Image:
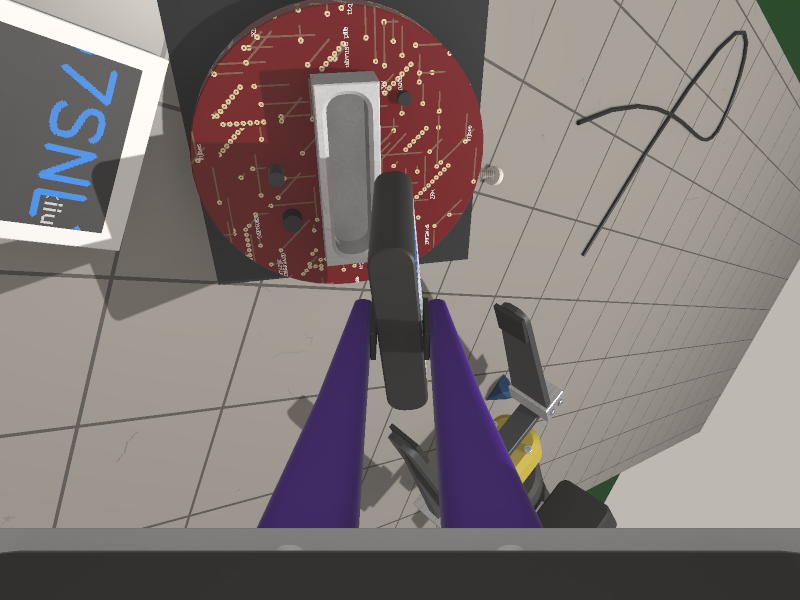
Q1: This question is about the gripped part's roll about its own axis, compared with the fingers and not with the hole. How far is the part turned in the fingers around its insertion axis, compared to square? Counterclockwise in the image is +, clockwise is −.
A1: 5°
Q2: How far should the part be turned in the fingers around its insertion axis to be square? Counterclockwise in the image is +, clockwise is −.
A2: -5°
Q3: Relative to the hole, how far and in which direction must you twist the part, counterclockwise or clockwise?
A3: Twist it 5° clockwise.
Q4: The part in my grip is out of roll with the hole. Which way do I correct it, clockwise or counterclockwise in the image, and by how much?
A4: Clockwise, by 5°.
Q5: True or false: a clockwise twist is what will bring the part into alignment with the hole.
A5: True
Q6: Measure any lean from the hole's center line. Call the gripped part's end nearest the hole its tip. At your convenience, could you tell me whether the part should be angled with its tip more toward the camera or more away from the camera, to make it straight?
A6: Toward
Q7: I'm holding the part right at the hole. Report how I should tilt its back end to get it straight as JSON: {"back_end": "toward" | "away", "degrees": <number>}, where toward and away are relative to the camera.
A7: {"back_end": "away", "degrees": 4}
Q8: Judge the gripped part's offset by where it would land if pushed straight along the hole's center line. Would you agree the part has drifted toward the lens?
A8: No
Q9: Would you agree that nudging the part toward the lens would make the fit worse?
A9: No
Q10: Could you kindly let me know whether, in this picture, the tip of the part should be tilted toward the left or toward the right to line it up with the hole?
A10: The tip should be tilted toward the left.
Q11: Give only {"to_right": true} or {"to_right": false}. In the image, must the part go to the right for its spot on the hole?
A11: {"to_right": false}
